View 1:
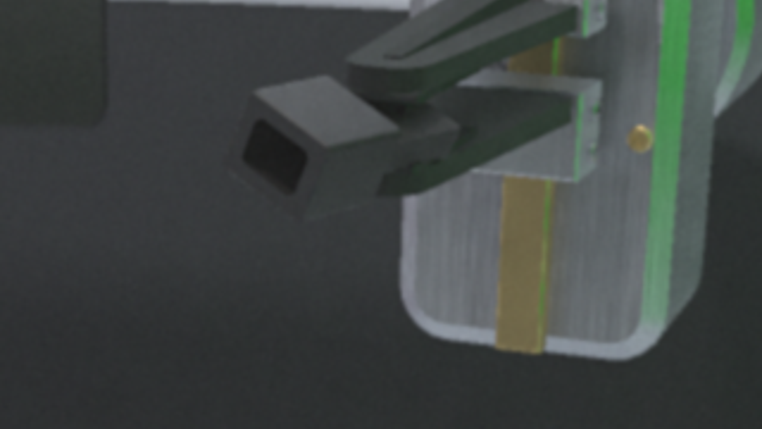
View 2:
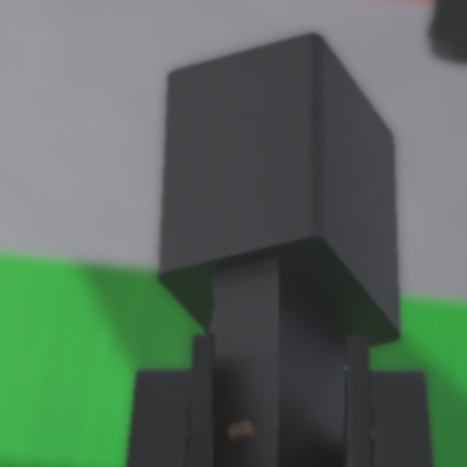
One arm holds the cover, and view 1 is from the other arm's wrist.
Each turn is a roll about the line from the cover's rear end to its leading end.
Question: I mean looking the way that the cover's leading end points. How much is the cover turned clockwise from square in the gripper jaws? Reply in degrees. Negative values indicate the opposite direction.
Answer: -24.7

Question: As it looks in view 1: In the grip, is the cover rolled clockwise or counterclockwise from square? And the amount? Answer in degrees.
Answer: 24.7° clockwise

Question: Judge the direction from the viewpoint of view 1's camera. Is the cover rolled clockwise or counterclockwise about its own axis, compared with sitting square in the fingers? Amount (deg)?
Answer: 24.7° clockwise

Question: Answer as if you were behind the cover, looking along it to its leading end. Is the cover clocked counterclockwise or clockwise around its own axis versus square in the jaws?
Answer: Counterclockwise
